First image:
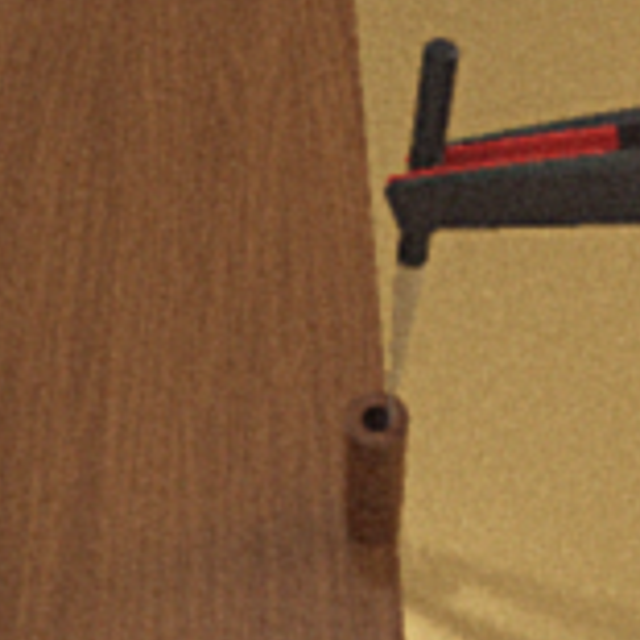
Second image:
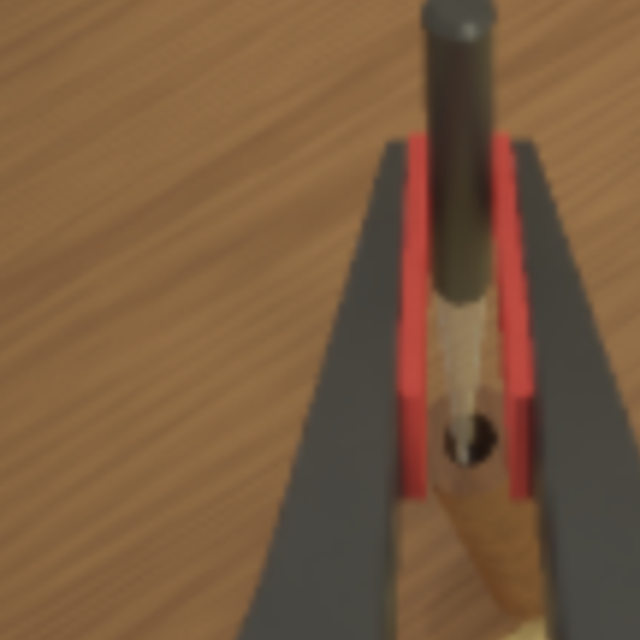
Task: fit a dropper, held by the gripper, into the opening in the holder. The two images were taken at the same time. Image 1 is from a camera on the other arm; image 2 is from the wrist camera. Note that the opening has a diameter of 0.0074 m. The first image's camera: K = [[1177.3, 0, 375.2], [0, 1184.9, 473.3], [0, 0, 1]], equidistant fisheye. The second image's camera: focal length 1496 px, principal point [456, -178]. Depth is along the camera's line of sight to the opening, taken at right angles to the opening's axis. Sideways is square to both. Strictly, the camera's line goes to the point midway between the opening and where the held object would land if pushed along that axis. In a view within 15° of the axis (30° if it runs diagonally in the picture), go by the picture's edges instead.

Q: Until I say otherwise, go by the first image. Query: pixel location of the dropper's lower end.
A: [388, 424]

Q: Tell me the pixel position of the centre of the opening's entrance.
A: [377, 418]

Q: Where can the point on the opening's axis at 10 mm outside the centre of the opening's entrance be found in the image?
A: [377, 394]

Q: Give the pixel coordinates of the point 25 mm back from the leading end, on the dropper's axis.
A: [399, 345]

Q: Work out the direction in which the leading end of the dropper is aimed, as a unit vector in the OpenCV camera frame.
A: [-0.09, 0.64, 0.76]

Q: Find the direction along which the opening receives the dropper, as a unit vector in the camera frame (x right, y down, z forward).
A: [-0.02, 0.50, 0.87]

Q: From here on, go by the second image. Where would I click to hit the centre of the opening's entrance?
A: [470, 439]

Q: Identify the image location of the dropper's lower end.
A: [462, 461]

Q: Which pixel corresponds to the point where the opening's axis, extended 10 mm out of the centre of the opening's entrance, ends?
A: [455, 408]

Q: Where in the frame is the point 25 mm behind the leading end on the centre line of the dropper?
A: [461, 376]

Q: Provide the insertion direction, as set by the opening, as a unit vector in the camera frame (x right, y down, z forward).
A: [0.20, 0.69, 0.70]

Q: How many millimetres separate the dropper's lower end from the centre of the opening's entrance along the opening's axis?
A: 1.0 mm

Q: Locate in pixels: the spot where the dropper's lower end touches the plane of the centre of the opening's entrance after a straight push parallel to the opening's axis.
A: [464, 464]

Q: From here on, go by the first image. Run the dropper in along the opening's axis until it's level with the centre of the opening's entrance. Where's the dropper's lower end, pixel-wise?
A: [388, 427]

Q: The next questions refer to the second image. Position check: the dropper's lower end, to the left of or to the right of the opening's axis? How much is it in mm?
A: left, 2.2 mm

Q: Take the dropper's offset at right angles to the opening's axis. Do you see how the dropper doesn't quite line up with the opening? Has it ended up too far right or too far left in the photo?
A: It's ended up too far left.

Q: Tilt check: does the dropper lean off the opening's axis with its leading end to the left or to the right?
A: left

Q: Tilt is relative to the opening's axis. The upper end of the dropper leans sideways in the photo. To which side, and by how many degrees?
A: Right, 10°

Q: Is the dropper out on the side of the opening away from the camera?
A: No

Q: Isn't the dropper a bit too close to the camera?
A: Yes

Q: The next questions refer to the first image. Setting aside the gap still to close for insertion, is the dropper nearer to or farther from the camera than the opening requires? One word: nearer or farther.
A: nearer

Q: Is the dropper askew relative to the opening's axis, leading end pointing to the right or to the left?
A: left

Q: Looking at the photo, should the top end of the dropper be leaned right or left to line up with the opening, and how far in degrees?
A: Left, 4°
